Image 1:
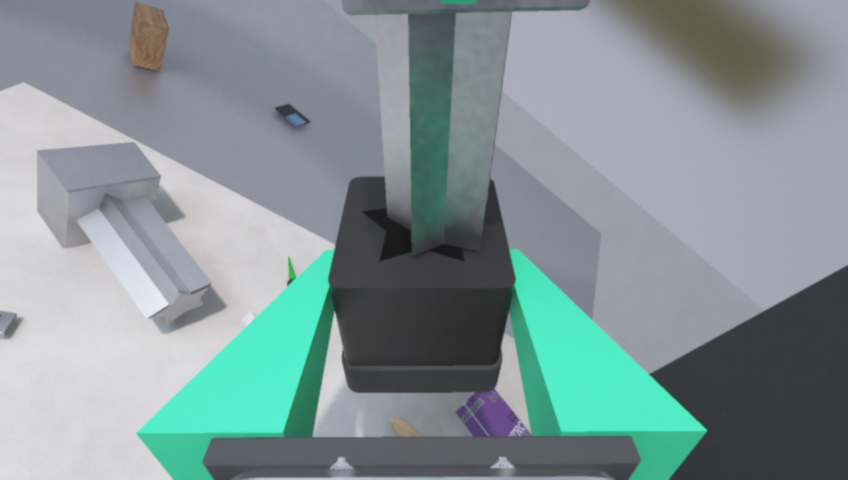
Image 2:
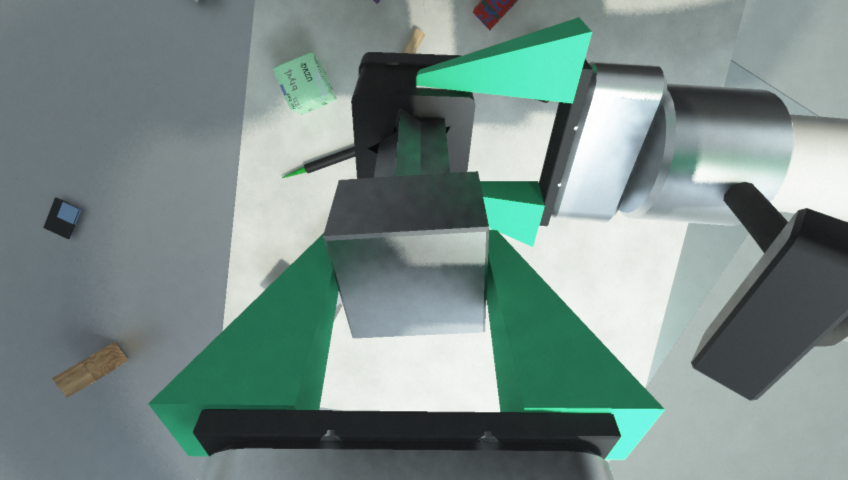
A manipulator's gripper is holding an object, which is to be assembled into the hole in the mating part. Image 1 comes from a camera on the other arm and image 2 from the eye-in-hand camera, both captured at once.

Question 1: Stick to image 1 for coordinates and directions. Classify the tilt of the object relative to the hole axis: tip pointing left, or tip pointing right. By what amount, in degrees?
0 degrees
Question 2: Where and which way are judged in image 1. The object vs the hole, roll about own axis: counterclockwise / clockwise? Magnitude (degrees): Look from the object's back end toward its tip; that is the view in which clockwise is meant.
6 degrees counterclockwise
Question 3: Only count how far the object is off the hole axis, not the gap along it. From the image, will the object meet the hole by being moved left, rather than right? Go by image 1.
Yes
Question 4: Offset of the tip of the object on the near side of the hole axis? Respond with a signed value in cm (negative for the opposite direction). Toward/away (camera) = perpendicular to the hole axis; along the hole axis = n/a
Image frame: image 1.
0.15
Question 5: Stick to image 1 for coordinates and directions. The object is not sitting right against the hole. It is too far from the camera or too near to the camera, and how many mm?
Too near to the camera, by 1.5 mm.
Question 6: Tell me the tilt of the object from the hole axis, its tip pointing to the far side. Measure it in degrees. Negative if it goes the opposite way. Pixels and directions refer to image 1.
0
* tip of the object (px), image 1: (439, 226)
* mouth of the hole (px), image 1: (421, 223)
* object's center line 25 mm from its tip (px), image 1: (441, 166)
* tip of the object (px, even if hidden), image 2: (415, 139)
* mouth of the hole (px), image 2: (412, 150)
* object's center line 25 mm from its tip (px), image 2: (415, 163)
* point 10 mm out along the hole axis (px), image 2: (412, 159)
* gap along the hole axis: 0.02 cm
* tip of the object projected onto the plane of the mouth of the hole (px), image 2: (415, 139)
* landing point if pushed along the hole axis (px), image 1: (439, 226)
